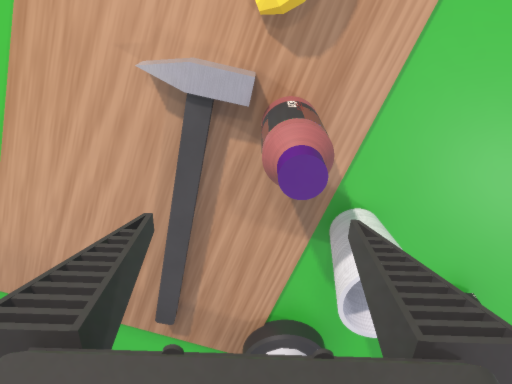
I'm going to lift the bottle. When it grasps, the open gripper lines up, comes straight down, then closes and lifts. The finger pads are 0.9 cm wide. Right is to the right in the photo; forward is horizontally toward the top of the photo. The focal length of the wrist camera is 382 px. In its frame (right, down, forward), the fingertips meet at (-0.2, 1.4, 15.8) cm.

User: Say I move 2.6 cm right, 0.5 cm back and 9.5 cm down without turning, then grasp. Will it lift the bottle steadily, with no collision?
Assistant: Yes.
